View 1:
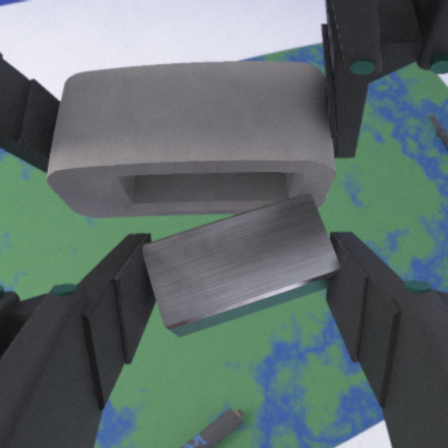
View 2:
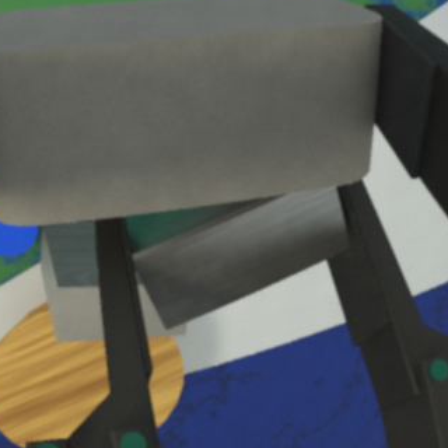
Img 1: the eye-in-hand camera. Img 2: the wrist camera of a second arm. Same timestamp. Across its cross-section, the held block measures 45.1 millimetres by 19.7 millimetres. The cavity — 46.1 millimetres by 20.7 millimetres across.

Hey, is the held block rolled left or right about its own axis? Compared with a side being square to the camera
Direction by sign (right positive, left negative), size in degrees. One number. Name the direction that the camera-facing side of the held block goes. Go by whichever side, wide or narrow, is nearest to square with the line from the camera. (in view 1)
5
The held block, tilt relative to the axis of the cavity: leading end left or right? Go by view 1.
Left
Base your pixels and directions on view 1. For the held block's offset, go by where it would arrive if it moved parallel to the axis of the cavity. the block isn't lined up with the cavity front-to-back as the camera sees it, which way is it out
back, away from the camera
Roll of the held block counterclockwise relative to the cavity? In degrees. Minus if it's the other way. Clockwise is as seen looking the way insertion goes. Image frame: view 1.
0
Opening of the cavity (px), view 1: [206, 193]
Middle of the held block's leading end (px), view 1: [227, 229]
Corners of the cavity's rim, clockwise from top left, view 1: [114, 180], [295, 176], [287, 207], [132, 209]
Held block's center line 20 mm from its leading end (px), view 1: [251, 298]
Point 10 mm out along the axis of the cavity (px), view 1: [205, 227]
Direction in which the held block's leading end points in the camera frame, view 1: [-0.32, -0.93, 0.16]
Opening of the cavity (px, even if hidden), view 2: [196, 161]
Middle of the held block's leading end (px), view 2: [219, 193]
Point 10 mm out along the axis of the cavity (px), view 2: [197, 203]
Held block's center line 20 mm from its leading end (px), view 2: [244, 261]
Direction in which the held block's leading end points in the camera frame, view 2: [-0.33, -0.88, -0.36]
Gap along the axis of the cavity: 10 mm
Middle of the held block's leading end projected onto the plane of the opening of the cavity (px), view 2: [219, 152]
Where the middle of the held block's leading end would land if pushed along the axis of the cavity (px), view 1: [227, 196]
